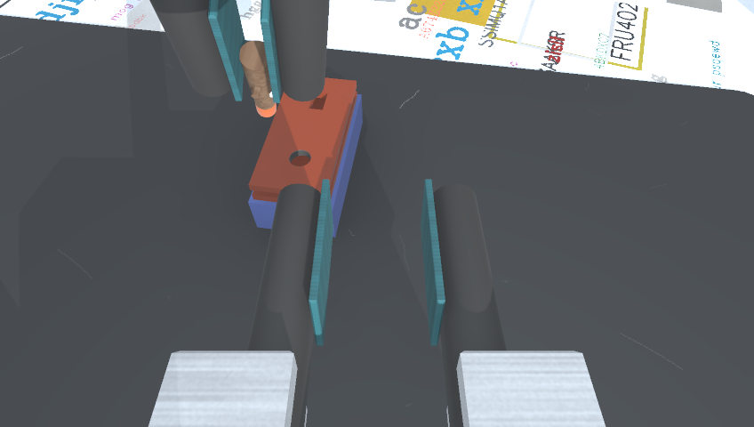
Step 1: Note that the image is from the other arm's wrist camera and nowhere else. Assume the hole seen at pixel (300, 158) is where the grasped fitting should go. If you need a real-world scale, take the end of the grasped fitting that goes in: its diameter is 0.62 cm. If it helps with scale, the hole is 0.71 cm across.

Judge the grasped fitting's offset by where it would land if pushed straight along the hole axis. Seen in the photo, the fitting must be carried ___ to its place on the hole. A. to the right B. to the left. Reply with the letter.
A
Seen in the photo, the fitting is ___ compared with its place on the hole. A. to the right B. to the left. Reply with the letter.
B
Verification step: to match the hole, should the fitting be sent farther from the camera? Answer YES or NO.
NO
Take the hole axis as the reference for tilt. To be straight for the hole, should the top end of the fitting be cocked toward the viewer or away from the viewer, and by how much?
Away from the viewer, 22.9°
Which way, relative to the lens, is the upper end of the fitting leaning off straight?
Toward the lens
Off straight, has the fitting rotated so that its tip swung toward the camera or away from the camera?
Away from the camera
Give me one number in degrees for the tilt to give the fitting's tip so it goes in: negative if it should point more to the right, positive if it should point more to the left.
-1.8°
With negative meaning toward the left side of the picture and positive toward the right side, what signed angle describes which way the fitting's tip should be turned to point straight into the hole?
+1.8°
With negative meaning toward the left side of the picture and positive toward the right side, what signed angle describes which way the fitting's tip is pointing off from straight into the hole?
-1.8°
